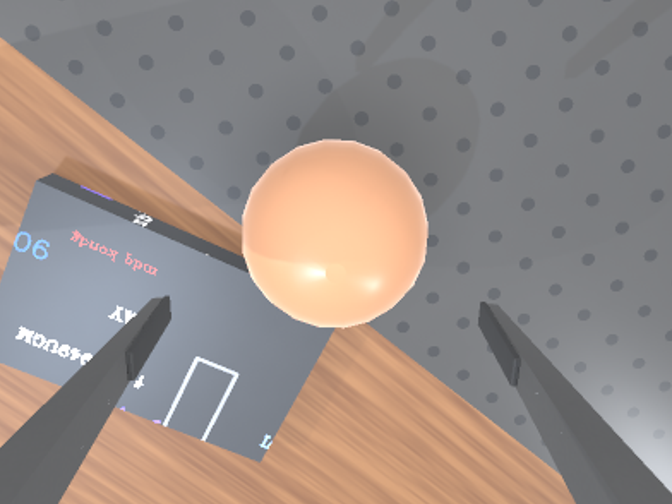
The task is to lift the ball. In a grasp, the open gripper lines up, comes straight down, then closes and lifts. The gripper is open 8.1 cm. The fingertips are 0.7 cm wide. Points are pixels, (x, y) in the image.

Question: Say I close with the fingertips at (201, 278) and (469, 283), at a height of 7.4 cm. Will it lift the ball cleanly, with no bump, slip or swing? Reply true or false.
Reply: false
